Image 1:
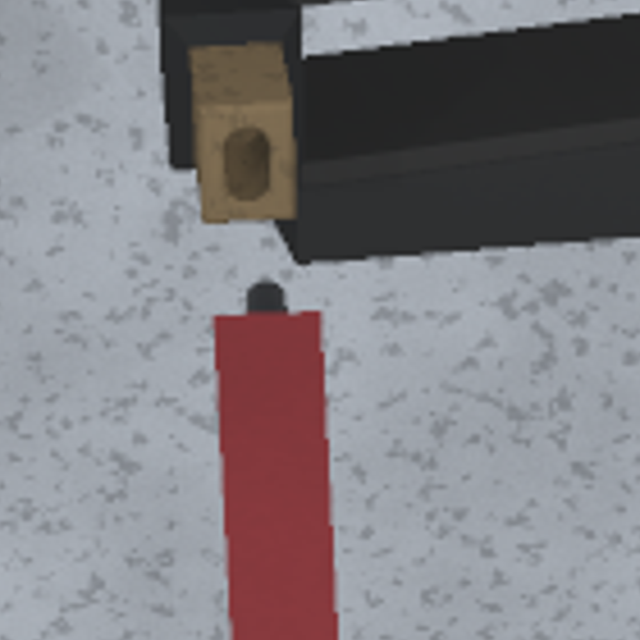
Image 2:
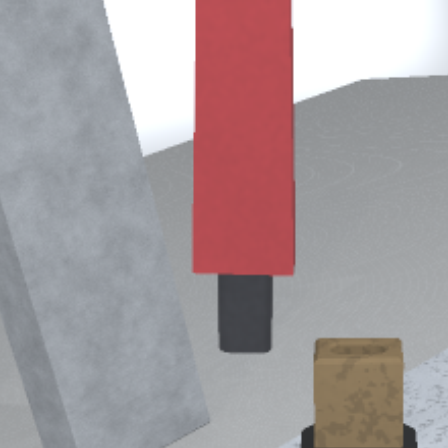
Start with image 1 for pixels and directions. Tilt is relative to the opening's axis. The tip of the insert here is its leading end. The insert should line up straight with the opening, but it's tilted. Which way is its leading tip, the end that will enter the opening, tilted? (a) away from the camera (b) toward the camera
a
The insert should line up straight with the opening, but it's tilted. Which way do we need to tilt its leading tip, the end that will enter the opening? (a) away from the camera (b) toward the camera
b
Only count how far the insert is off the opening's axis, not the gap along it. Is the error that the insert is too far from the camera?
Yes
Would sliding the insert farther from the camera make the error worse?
Yes
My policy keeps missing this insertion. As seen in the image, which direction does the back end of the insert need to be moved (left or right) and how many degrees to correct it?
Right, 3 degrees
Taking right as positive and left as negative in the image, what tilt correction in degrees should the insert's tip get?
-3°
